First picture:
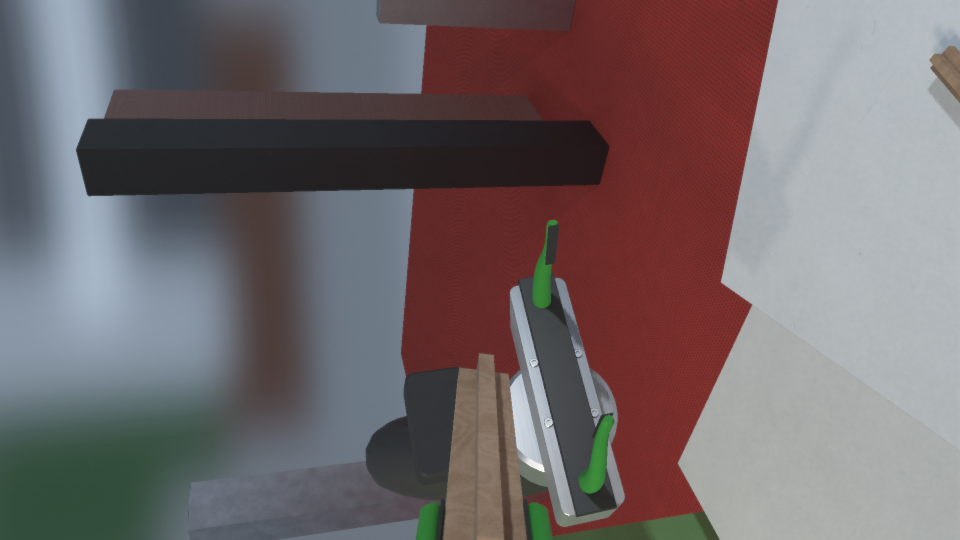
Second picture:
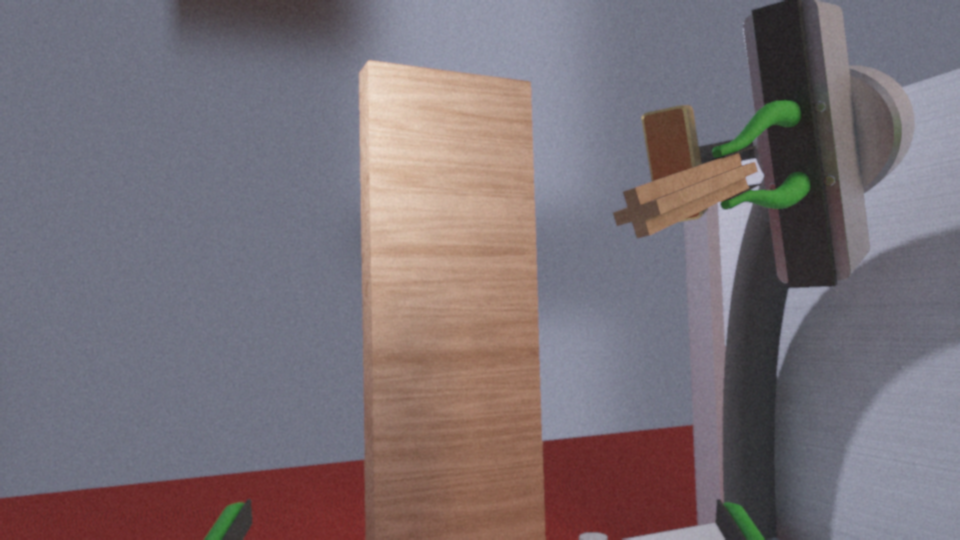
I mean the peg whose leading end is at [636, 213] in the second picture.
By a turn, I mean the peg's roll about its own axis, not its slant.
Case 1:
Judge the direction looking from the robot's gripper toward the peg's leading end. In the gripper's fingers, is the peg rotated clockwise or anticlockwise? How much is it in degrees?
8° clockwise
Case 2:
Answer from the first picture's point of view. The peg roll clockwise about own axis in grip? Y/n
yes
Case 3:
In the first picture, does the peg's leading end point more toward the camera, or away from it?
away
